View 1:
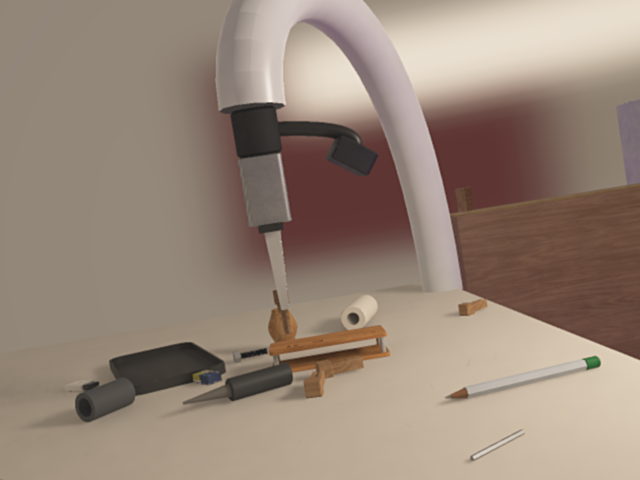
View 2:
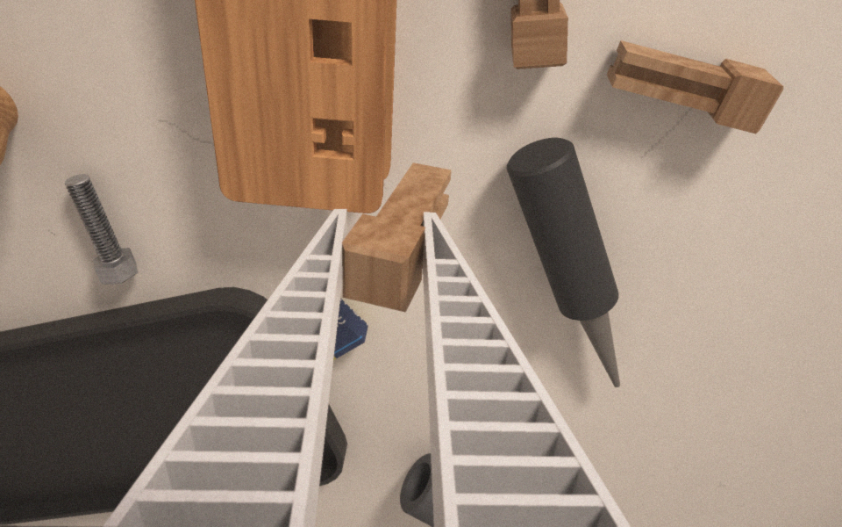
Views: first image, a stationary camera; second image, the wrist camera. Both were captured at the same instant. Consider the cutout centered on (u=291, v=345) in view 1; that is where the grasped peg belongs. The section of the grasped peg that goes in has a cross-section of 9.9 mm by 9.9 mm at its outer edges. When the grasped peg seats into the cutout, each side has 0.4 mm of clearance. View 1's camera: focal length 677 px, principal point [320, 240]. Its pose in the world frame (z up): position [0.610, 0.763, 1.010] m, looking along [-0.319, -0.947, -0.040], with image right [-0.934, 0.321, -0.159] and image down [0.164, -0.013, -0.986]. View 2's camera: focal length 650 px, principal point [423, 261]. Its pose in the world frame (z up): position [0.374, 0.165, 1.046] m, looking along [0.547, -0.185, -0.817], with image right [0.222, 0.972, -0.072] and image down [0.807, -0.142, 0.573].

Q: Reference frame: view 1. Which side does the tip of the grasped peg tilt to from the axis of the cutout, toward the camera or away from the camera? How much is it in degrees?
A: toward, 12°
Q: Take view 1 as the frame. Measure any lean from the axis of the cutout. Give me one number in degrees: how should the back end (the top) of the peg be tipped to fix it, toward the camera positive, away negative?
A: +12°
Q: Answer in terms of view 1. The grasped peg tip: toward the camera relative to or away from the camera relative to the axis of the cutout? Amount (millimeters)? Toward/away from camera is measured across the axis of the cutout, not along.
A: toward, 28.0 mm
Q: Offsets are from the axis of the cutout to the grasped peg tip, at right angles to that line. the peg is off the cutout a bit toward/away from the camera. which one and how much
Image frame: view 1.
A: toward, 28.0 mm
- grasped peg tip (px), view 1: [287, 334]
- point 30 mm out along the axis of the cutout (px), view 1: [286, 316]
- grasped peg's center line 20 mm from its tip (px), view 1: [283, 313]
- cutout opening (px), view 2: [332, 139]
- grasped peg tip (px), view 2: [430, 183]
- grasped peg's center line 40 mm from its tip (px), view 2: [377, 272]
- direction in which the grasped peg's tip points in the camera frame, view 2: [0.28, -0.55, 0.79]
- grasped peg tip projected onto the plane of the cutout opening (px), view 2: [434, 154]
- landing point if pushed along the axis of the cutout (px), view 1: [290, 351]
